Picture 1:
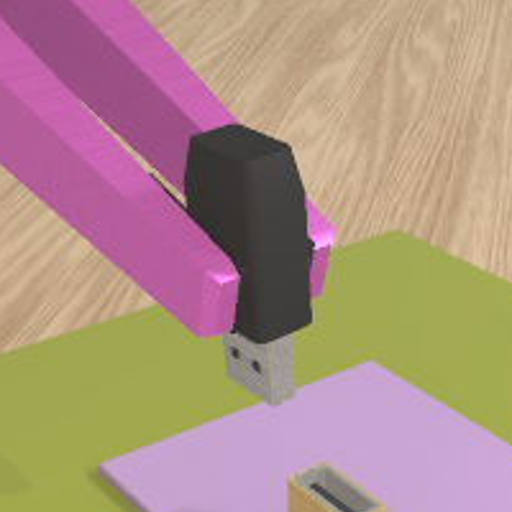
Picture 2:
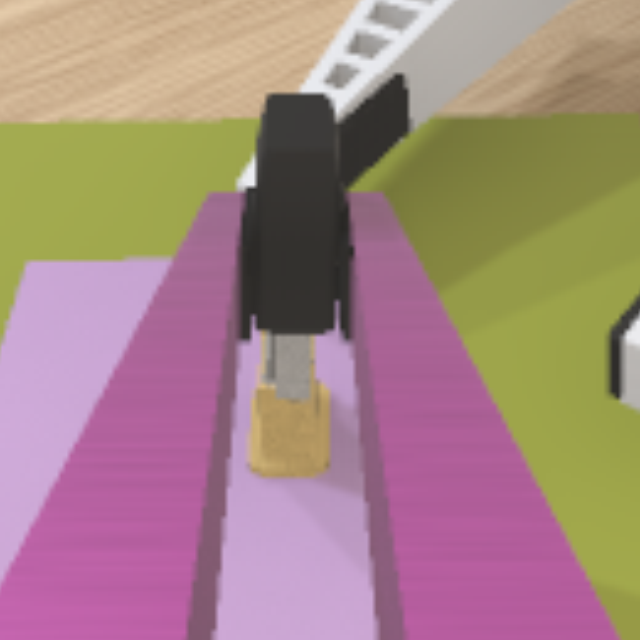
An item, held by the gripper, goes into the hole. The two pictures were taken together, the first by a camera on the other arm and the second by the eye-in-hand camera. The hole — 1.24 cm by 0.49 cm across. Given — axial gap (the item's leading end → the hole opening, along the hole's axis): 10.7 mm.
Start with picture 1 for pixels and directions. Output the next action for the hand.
Tilt the item's upper end 3° right, pivoting on its tip. Move the item 11.3 mm right and 12.7 mm toward the camera. Then guide it straight in.
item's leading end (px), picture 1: x=260, y=386
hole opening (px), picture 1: x=336, y=492
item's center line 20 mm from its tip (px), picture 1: x=250, y=265
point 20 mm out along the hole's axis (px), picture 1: x=339, y=374
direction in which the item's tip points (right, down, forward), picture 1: [0.05, 0.78, 0.63]
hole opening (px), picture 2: x=287, y=353
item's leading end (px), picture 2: x=292, y=370
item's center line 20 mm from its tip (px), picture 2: x=295, y=243
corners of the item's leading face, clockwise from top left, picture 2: x=275, y=340, x=309, y=341, x=310, y=401, x=274, y=401
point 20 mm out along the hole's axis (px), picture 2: x=282, y=237
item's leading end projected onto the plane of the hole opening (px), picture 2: x=295, y=433
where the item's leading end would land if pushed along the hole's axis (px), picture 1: x=262, y=445
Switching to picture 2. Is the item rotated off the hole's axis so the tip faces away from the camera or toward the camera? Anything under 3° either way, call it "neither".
neither
